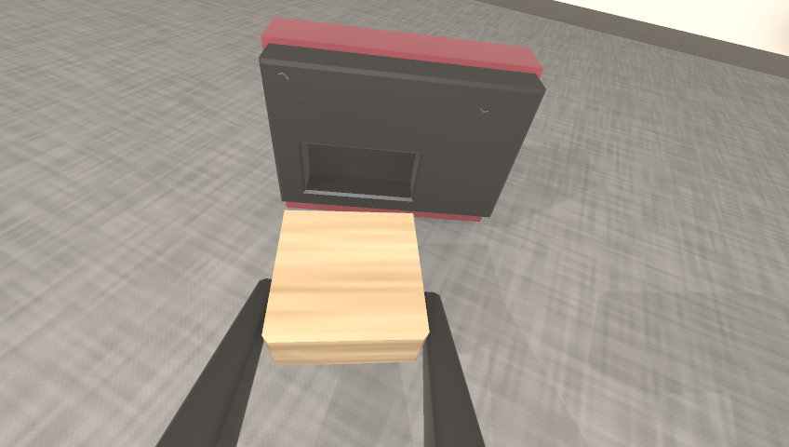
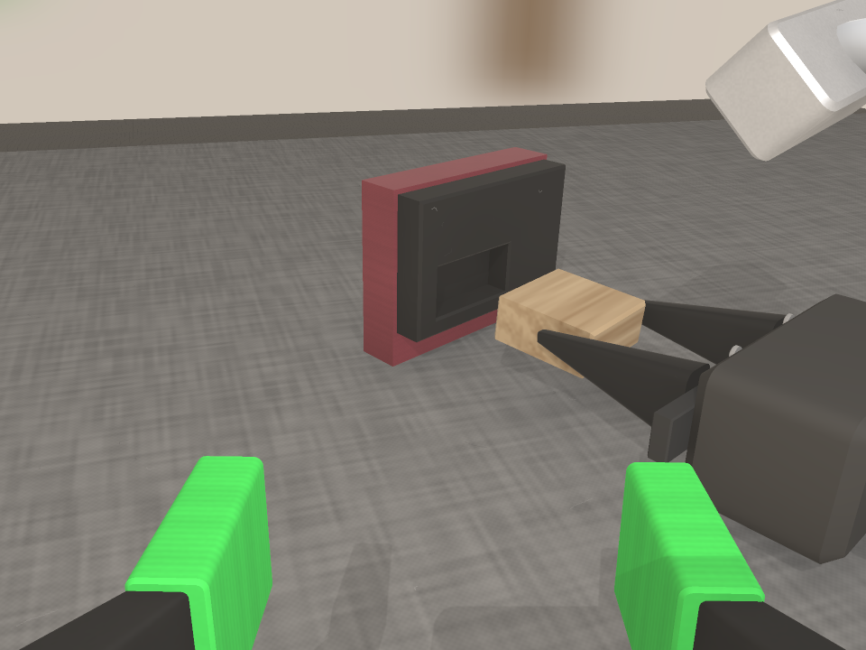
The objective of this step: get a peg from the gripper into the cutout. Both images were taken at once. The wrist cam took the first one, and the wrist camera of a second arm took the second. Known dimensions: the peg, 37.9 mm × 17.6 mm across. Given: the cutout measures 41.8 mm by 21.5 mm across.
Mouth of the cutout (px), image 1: (360, 174)
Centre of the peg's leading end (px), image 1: (349, 227)
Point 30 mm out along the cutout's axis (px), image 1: (354, 234)
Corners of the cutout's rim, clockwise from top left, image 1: (300, 144), (420, 155), (411, 199), (305, 191)
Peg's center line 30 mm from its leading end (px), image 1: (348, 315)
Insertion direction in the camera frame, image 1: [-0.01, -0.72, 0.69]
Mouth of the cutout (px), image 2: (474, 280)
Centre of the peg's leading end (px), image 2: (525, 301)
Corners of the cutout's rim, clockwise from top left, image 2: (439, 267), (510, 243), (506, 291), (437, 318)
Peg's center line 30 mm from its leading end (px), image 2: (593, 329)
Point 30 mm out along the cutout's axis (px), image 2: (533, 302)
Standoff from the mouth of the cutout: 27.5 mm
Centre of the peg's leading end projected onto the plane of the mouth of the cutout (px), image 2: (472, 281)
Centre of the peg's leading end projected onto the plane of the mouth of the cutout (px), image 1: (355, 173)
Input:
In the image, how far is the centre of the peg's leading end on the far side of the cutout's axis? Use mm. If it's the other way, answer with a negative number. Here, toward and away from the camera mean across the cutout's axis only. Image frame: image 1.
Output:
0.0
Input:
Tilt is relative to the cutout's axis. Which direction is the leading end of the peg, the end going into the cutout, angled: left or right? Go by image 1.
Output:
left
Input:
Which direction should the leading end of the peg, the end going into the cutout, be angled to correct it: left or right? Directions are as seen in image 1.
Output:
right
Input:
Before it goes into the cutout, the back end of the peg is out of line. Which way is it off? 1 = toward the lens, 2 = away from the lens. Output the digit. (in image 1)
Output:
2
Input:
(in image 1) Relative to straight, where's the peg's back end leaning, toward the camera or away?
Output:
It's leaning away from the camera.
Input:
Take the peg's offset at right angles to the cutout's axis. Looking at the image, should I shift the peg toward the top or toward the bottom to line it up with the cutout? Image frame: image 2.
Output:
Shift it toward the top of the image.
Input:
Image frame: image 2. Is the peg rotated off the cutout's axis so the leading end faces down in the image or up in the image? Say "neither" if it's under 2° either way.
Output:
neither
